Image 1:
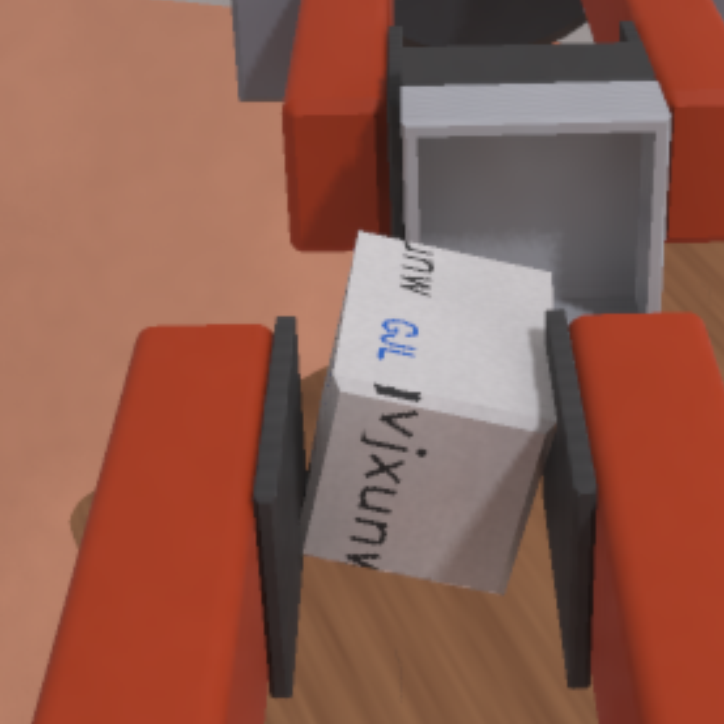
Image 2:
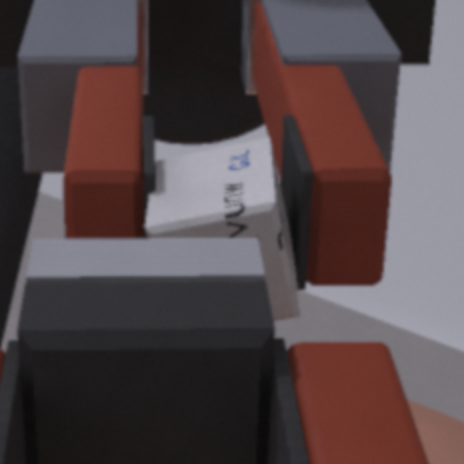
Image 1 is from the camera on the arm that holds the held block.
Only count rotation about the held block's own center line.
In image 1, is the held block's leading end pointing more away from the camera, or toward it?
away

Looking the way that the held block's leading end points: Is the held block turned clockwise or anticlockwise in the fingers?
clockwise

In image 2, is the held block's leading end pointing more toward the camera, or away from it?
toward

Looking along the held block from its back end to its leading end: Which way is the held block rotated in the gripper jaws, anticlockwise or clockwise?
clockwise
